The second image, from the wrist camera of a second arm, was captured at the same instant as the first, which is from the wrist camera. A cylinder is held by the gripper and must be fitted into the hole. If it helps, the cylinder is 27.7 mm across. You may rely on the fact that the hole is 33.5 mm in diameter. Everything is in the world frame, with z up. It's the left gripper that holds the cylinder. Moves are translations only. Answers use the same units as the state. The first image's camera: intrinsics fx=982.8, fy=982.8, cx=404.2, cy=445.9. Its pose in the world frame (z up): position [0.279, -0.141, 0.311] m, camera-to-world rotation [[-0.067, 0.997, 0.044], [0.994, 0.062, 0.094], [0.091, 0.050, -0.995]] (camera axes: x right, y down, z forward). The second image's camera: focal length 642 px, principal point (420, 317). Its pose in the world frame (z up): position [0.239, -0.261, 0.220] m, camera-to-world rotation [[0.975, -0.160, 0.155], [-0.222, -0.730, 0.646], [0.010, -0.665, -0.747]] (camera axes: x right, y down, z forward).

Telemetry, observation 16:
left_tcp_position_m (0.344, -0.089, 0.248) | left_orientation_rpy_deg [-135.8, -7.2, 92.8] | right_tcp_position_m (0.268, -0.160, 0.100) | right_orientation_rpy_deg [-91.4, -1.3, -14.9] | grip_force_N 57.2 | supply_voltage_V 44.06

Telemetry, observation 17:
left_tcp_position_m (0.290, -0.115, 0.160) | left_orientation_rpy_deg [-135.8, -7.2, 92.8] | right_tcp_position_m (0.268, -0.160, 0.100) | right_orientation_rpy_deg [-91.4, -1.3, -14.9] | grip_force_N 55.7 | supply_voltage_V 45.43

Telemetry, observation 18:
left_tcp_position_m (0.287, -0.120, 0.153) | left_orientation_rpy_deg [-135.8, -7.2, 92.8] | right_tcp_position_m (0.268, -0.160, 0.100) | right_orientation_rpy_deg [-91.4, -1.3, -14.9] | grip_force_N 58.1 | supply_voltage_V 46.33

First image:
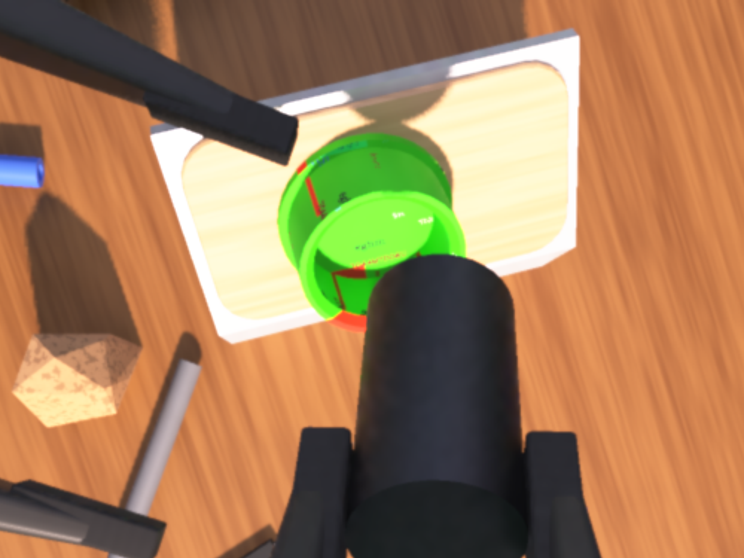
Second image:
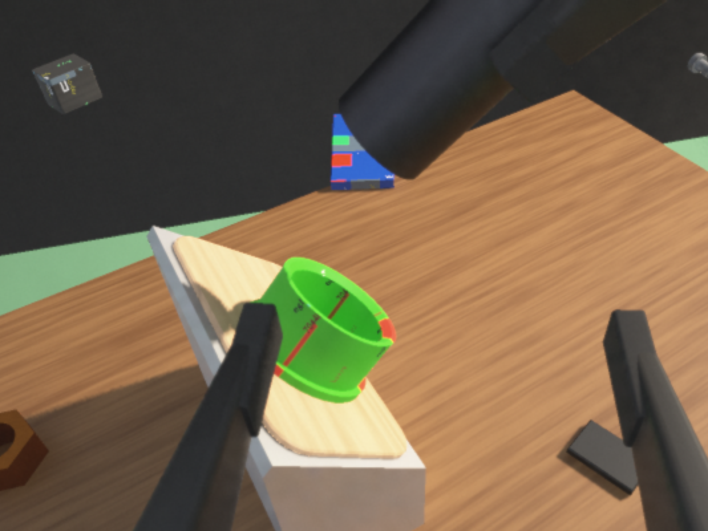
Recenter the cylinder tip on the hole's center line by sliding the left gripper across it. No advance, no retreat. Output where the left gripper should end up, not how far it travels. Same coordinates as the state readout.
(0.303, -0.118, 0.137)

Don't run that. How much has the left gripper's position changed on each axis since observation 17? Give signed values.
(-0.003, -0.005, -0.007)

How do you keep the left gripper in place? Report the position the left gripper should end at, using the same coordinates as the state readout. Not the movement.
(0.287, -0.120, 0.153)
